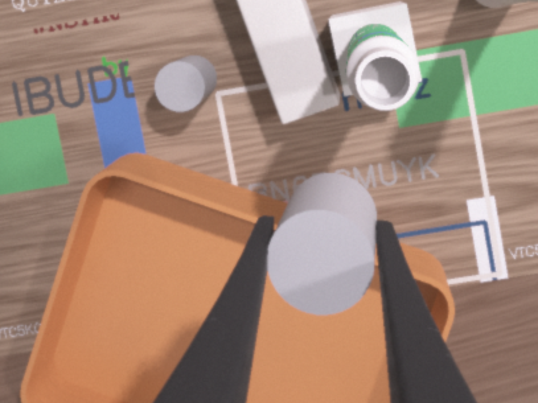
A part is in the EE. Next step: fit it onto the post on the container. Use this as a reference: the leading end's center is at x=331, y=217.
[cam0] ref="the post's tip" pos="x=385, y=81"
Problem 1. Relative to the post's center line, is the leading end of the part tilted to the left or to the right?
Right

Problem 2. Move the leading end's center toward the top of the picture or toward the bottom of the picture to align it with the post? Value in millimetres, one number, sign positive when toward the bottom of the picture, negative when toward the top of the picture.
-30.6

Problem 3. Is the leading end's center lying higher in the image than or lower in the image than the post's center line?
Lower
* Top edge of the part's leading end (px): x=331, y=172
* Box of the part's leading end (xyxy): [287, 172, 377, 261]
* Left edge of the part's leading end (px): x=287, y=215
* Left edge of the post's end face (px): x=355, y=80
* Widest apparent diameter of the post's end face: 60 px
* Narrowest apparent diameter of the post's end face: 59 px
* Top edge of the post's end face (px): x=385, y=51
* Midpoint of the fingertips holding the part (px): x=324, y=226
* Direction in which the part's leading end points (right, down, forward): [0.10, -0.07, 0.99]
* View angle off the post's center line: 8 degrees
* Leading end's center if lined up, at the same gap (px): x=389, y=95
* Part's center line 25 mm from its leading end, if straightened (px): x=327, y=255
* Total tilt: 3 degrees
